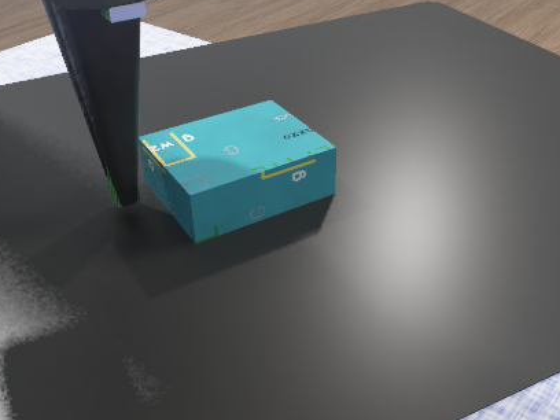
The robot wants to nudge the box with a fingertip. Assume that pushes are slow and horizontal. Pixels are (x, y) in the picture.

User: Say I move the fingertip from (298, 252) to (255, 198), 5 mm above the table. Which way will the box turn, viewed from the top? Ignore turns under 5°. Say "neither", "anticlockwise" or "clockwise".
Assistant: neither
